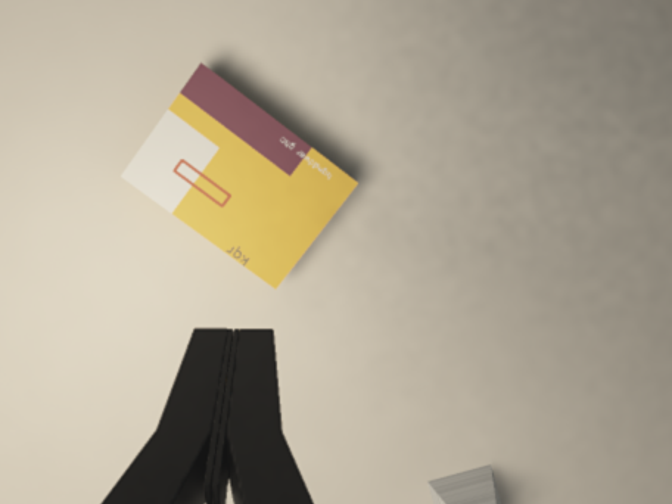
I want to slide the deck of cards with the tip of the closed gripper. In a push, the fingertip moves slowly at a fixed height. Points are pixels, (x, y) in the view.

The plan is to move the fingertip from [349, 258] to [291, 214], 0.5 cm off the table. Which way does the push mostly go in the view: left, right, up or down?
left

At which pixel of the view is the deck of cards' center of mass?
[241, 178]

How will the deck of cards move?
It slides along with almost no turn.
